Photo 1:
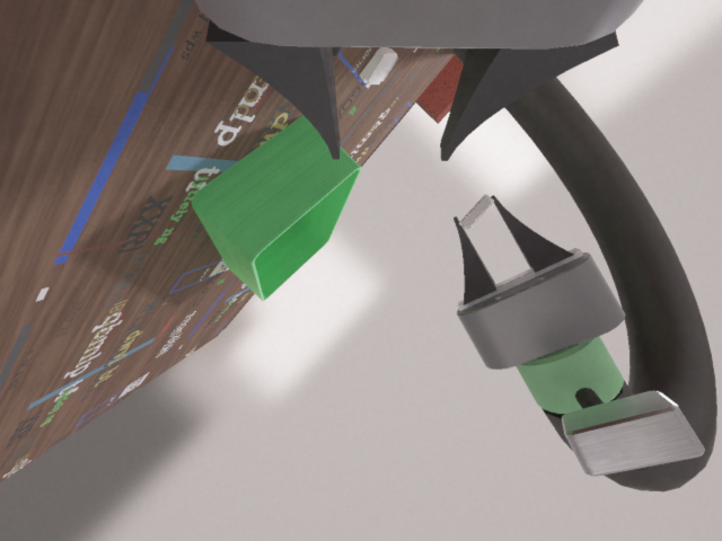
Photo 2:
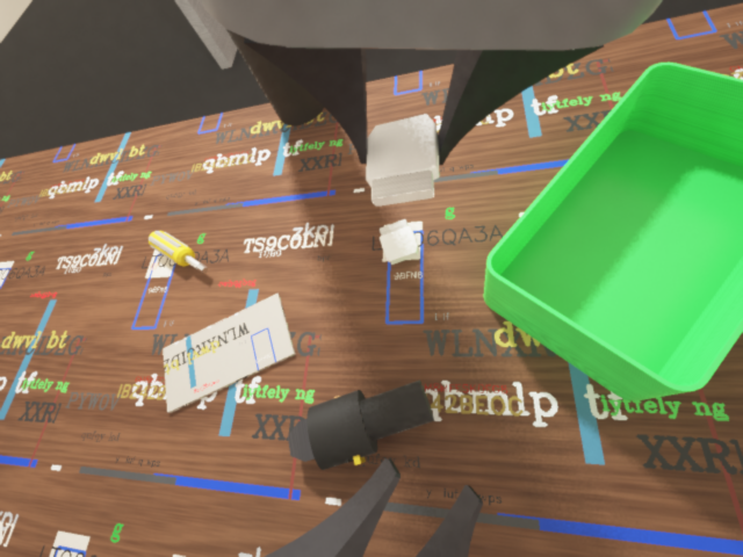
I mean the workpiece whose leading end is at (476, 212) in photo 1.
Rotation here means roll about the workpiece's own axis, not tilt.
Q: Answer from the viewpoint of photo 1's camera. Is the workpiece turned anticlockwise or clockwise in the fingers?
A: Anticlockwise
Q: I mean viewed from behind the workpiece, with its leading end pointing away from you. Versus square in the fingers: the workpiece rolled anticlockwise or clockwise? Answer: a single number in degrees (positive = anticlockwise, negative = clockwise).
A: -19.4
